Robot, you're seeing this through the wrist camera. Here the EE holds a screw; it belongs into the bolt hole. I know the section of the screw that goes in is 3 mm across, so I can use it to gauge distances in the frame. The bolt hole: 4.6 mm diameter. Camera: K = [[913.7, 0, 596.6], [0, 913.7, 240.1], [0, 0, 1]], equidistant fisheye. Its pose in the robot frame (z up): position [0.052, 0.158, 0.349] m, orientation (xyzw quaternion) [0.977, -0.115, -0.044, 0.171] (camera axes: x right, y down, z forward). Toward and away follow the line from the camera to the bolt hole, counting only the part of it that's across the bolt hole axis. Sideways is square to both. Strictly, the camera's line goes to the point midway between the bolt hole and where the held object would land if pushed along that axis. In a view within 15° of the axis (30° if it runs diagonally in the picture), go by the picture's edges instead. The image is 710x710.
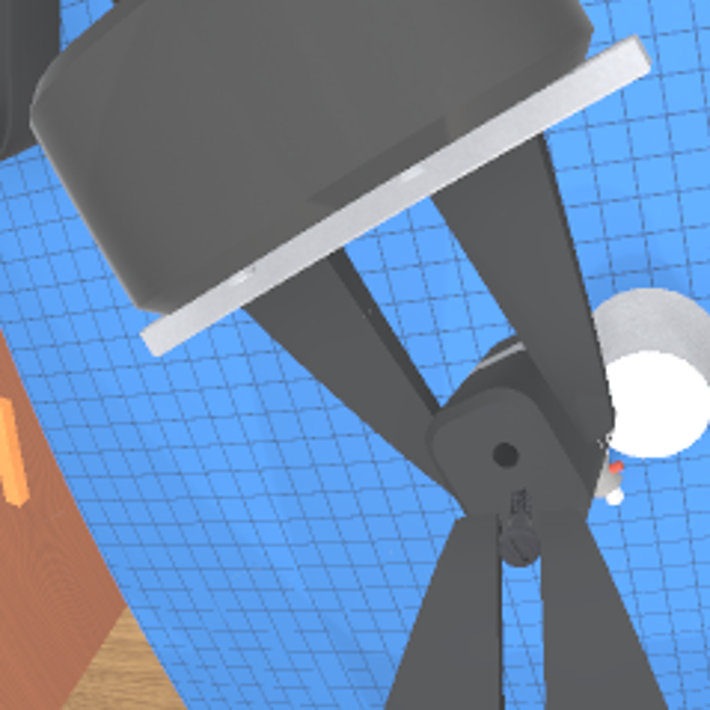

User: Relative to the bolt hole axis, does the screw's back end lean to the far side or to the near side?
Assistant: Near side
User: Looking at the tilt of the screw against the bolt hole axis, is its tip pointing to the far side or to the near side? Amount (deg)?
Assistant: 10° to the far side
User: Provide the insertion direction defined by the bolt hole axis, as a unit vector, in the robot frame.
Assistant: [0.04, -0.18, -0.98]
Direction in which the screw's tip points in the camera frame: [-0.07, -0.09, 0.99]
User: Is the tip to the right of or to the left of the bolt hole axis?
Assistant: Right
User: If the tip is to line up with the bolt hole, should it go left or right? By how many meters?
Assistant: 0.0051 m left
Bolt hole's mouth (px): (505, 455)
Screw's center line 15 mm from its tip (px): (519, 534)
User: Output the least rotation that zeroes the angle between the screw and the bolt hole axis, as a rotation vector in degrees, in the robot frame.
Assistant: [3, -12, 2]
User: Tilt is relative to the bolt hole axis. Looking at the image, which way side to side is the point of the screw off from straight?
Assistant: Left
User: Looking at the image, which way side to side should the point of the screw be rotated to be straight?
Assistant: Right
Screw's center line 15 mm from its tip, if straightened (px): (498, 542)
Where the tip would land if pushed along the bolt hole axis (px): (534, 467)
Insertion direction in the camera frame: [0.13, -0.18, 0.98]
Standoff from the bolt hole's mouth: 0.0110 m
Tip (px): (520, 496)
